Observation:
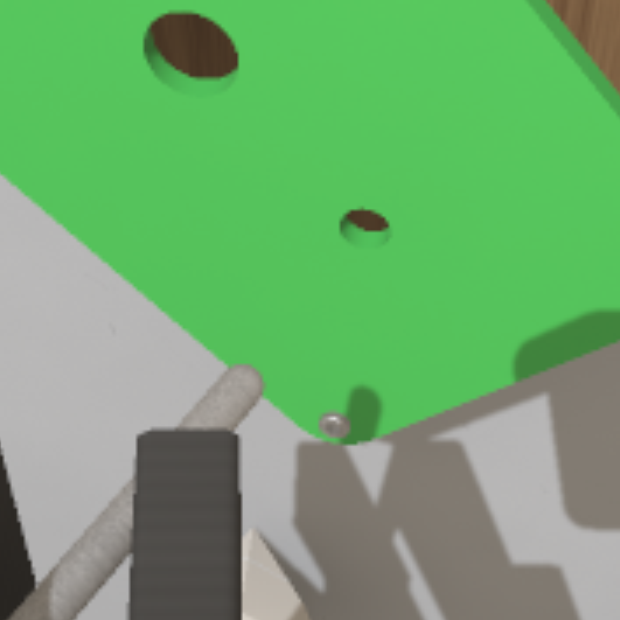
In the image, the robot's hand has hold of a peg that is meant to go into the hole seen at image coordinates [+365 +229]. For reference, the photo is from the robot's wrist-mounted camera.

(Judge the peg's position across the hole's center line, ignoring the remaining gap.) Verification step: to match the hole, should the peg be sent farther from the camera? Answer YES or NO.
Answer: YES
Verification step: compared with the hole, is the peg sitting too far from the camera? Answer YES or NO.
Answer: NO
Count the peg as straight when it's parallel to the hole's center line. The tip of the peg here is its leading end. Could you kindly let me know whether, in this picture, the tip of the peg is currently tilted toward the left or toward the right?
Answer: The tip is tilted toward the right.
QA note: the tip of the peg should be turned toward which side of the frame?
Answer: Left
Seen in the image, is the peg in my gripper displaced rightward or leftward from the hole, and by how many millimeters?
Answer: Leftward, 7.1 mm
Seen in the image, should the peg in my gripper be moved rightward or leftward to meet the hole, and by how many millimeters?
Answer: Rightward, 7.1 mm
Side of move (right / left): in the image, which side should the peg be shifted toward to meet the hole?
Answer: Right
